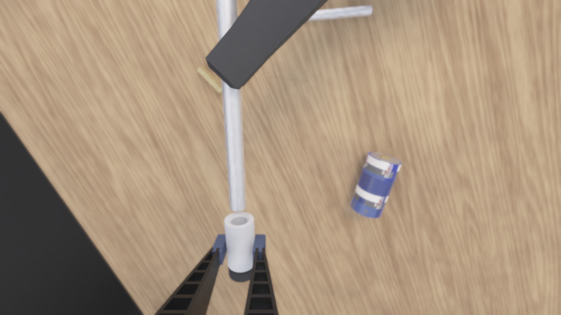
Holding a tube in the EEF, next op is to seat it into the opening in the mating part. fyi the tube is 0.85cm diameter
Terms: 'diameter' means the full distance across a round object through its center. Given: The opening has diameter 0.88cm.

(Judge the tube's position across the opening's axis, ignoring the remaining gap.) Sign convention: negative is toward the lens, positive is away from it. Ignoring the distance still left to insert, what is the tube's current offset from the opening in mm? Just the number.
2.1
